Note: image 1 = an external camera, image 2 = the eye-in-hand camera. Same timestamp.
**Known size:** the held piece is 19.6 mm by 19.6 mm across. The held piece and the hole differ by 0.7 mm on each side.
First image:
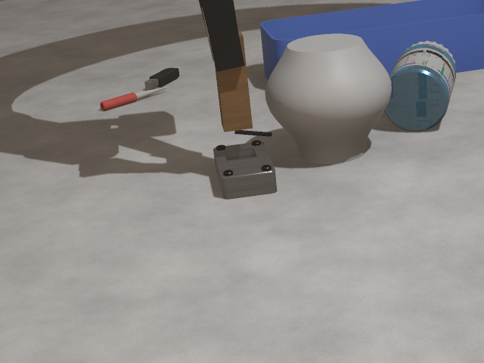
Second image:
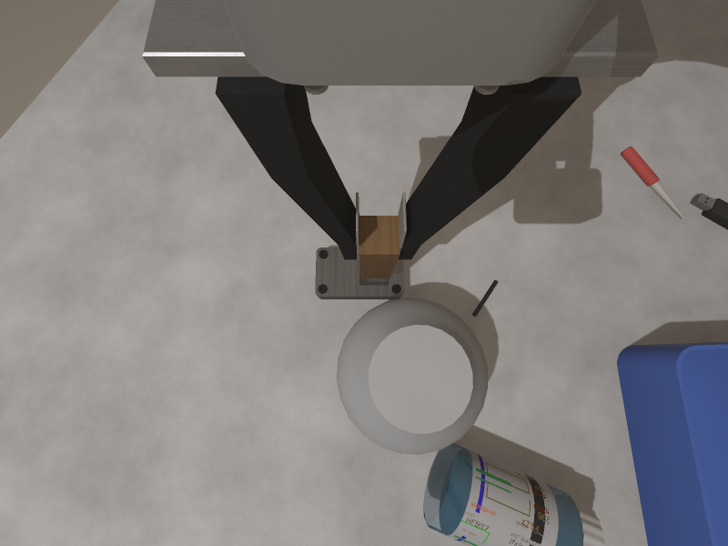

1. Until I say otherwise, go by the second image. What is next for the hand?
It's lined up and straight, so slide it straight in.
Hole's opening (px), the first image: (240, 153)
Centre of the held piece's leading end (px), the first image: (236, 126)
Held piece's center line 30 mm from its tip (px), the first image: (232, 84)
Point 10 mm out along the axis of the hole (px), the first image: (238, 140)
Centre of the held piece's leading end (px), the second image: (374, 264)
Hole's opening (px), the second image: (374, 270)
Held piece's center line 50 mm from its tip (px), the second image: (378, 242)
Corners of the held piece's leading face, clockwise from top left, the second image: (360, 250), (389, 250), (389, 278), (360, 278)
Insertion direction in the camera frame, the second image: [0.00, 0.20, 0.98]
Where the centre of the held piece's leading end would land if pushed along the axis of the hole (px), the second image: (374, 270)
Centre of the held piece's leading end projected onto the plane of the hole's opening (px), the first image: (240, 153)
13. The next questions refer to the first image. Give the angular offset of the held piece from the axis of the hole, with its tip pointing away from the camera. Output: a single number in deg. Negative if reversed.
0
